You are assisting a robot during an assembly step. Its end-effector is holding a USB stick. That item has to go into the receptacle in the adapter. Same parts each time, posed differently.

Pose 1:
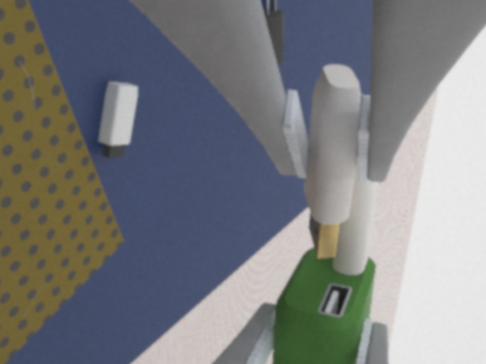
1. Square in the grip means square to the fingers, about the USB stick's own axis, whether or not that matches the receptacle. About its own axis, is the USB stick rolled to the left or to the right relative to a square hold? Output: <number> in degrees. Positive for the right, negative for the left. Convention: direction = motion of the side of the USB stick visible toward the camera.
18.4
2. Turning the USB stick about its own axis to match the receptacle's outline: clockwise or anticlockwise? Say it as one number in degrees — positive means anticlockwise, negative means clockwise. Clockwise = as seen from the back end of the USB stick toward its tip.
-26.8
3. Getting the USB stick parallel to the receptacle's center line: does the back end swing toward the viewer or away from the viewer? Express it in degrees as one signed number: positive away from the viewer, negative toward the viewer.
11.0
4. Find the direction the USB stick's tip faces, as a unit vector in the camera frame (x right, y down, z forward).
[-0.10, 0.85, 0.52]

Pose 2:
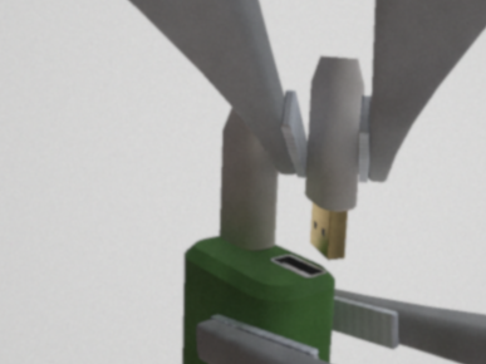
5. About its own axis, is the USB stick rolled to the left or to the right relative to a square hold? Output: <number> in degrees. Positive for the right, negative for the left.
26.8
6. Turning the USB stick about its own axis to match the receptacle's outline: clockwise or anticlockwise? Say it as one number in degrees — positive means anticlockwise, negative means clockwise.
21.7
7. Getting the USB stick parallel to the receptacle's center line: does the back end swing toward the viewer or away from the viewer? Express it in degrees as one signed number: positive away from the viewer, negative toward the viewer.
0.0
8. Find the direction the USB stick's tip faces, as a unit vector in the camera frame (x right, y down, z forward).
[-0.06, 0.98, 0.17]

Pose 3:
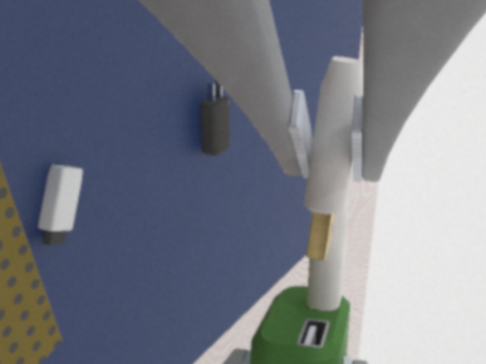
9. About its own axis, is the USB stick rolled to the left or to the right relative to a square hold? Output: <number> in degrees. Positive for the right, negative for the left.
-0.2
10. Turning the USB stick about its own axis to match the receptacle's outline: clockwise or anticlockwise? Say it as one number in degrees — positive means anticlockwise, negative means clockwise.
-2.0
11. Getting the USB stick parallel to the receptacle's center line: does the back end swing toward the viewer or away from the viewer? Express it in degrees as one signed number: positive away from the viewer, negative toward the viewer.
4.2
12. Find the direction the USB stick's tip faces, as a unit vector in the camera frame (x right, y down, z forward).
[-0.15, 0.96, 0.24]

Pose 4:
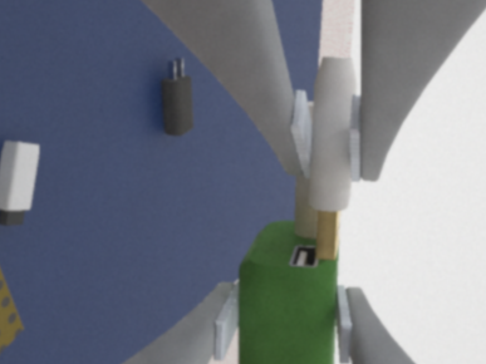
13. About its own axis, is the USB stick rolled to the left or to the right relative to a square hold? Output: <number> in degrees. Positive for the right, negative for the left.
0.0
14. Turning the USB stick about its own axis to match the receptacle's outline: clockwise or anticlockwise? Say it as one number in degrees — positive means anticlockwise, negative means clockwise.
2.2
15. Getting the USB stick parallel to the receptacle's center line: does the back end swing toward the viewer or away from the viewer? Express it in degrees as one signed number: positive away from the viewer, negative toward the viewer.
0.3
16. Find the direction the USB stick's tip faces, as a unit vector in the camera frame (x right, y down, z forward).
[-0.05, 0.98, 0.17]

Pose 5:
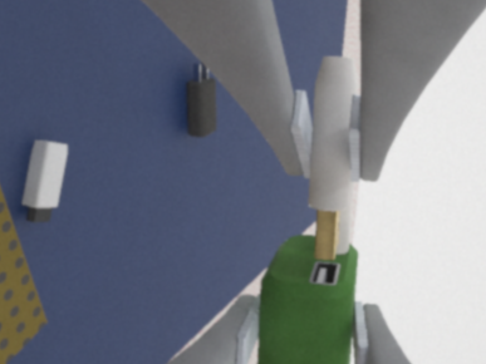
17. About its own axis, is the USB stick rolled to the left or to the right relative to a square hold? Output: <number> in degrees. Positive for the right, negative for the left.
0.0
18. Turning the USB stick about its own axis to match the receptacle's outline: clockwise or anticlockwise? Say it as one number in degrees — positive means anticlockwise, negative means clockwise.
0.0
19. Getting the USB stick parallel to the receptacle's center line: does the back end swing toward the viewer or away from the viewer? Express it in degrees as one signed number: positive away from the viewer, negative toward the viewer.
0.0
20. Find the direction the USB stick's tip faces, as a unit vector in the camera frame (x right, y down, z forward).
[-0.06, 0.98, 0.17]

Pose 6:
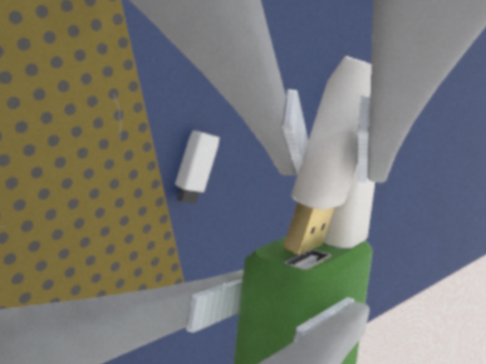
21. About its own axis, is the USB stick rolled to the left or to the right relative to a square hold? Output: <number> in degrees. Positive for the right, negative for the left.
-21.5
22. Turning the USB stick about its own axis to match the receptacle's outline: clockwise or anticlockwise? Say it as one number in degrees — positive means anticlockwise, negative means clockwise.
0.3
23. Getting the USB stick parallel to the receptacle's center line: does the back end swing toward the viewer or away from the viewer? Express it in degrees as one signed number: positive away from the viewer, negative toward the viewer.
2.4
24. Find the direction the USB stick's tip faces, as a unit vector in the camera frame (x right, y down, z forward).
[-0.31, 0.93, 0.18]

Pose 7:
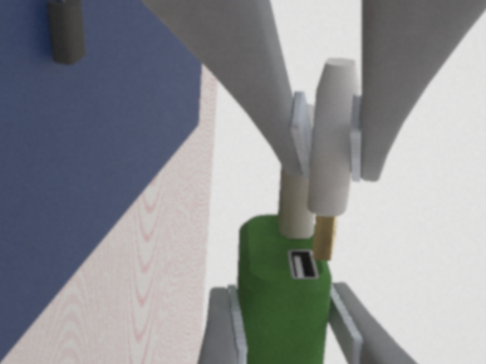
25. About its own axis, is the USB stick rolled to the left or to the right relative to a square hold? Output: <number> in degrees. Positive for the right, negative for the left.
-0.1
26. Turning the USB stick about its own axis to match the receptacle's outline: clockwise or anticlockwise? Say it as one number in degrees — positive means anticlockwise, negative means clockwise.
14.7
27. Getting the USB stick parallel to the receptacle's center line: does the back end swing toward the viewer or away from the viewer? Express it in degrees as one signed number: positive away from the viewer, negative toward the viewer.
-1.4
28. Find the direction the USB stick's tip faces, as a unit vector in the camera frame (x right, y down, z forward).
[-0.09, 0.95, 0.30]

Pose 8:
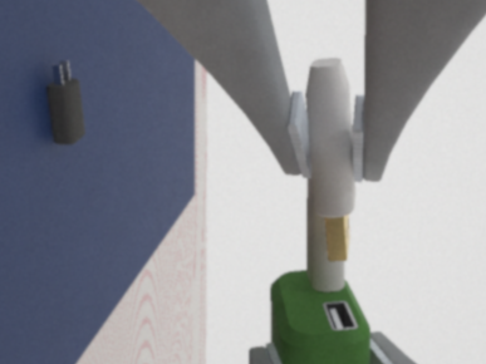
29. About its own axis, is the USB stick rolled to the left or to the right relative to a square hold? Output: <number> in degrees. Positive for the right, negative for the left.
0.5
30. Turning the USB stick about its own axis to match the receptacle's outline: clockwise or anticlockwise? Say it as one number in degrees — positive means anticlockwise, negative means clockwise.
16.4
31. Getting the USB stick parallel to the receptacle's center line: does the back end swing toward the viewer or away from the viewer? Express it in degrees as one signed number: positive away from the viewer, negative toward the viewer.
4.9
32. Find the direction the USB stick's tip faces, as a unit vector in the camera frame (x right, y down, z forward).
[0.07, 0.95, 0.30]
